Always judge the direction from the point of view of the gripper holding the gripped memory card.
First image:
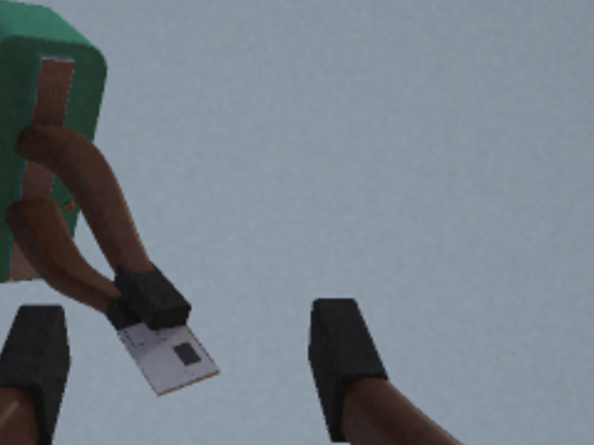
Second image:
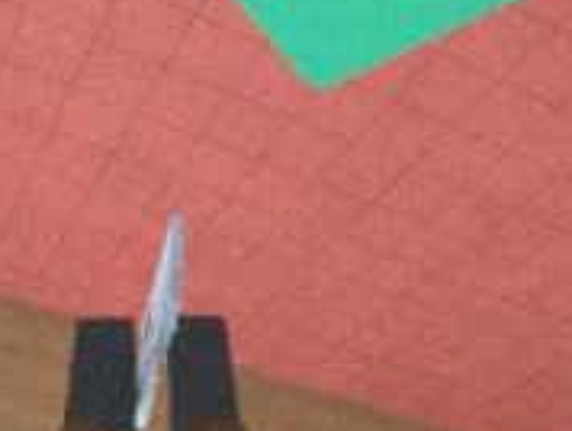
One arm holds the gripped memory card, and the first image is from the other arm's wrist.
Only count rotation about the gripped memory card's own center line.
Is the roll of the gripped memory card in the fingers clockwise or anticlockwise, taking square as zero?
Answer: Clockwise
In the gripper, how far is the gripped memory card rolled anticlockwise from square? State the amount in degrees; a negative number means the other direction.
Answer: -15
